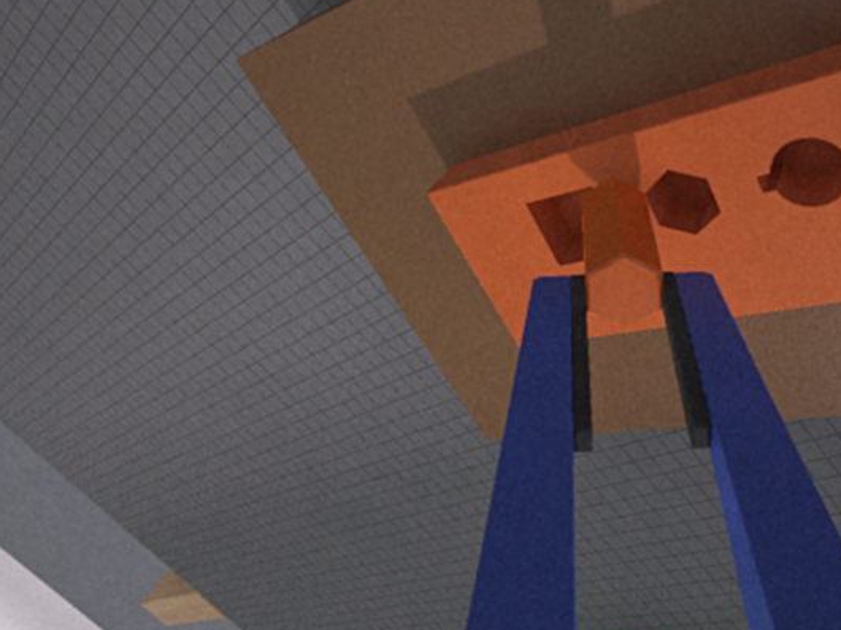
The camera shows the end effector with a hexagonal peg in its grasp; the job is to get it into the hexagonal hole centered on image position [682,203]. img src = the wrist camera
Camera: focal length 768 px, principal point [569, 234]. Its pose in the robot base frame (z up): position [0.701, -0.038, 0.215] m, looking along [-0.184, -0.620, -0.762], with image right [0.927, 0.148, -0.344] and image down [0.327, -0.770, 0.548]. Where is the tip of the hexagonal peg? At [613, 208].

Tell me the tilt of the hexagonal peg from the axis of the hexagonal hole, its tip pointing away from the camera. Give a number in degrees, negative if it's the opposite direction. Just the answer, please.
16

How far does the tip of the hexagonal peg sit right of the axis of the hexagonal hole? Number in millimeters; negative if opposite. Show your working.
Tip at [613, 208], hexagonal hole at [682, 203]
Gap along the axis ≈ 4.6 mm
Pushed straight in, it lands at [620, 196]
Its miss has a component of 58.1 px left
Scale that way ≈ 5.02 px/mm
Offset = 58.1 / 5.02 = 11.6 mm
=> -11.6

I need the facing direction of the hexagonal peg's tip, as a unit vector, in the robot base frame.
[-0.32, -0.21, -0.93]

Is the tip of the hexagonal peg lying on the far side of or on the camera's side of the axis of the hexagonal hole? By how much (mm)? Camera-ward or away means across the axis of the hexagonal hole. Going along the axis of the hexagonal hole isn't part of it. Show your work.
Tip at [613, 208], hexagonal hole at [682, 203]
Gap along the axis ≈ 4.6 mm
Pushed straight in, it lands at [620, 196]
Its miss has a component of 22.7 px away from the camera
Scale that way ≈ 4.12 px/mm
Offset = 22.7 / 4.12 = 5.5 mm
=> far side, 5.5 mm

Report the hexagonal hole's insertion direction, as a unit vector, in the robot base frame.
[0.00, 0.00, -1.00]

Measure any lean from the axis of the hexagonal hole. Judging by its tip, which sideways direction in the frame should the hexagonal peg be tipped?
Right

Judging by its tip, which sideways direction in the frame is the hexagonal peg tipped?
Left

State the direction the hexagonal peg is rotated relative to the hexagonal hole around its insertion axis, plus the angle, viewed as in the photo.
clockwise, 24°

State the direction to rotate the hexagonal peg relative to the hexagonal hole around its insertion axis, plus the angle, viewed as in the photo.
counterclockwise, 24°
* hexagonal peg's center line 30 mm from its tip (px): [623, 286]
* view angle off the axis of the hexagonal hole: 34°
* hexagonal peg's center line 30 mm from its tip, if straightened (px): [559, 302]
